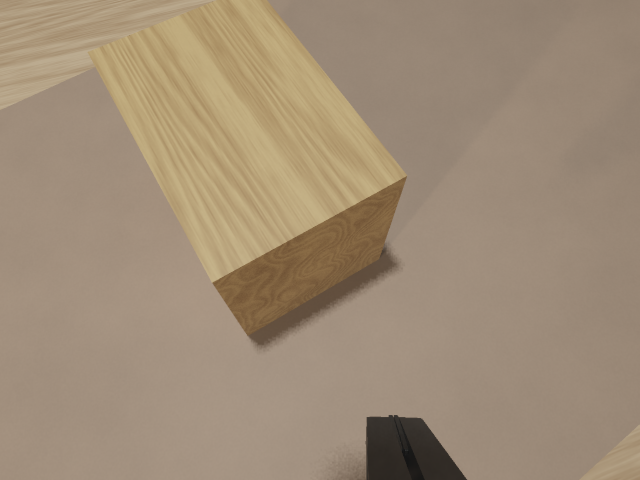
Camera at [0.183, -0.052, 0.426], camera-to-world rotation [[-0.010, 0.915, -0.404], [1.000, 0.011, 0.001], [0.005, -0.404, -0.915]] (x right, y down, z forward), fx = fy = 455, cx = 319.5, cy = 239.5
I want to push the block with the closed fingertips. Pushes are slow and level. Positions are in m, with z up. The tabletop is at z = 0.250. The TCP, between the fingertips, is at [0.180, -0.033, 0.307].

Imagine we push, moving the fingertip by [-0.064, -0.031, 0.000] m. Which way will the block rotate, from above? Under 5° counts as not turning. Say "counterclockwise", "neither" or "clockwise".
neither

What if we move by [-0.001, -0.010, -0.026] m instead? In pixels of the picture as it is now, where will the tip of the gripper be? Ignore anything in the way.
[346, 424]

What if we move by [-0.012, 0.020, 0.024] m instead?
[506, 358]

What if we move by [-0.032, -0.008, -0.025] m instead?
[349, 321]
